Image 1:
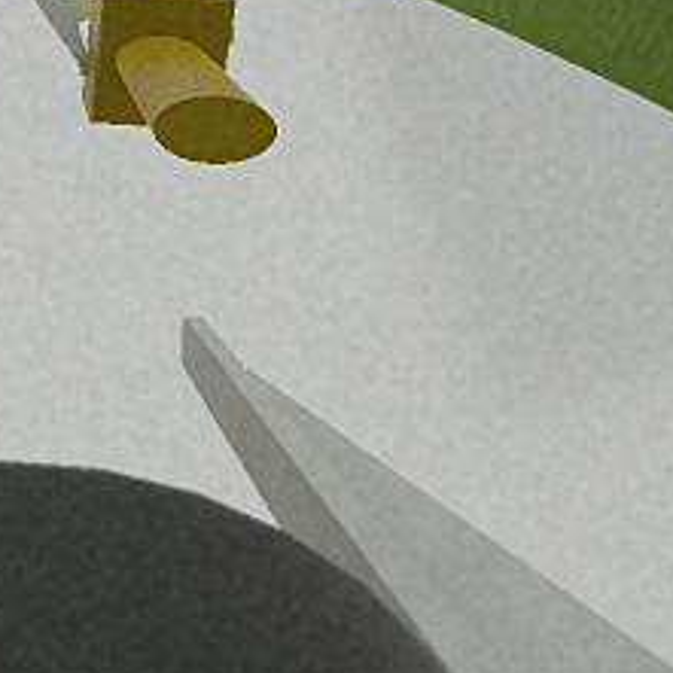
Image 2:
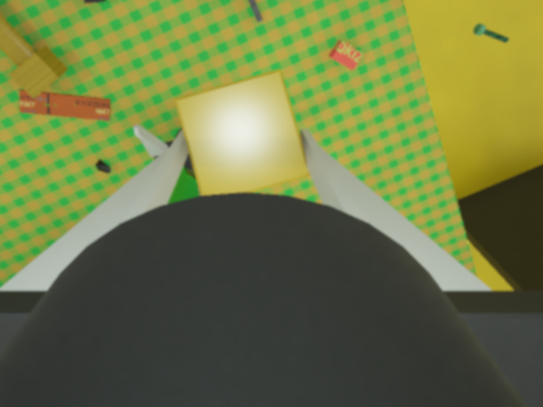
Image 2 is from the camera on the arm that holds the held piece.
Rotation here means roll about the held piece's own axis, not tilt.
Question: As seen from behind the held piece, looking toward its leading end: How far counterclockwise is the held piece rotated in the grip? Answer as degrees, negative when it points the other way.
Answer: +16
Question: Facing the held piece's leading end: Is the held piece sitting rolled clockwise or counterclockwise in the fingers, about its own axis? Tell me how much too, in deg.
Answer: clockwise, 16°
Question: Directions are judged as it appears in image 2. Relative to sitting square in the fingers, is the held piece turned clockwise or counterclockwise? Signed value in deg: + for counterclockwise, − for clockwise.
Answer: +16
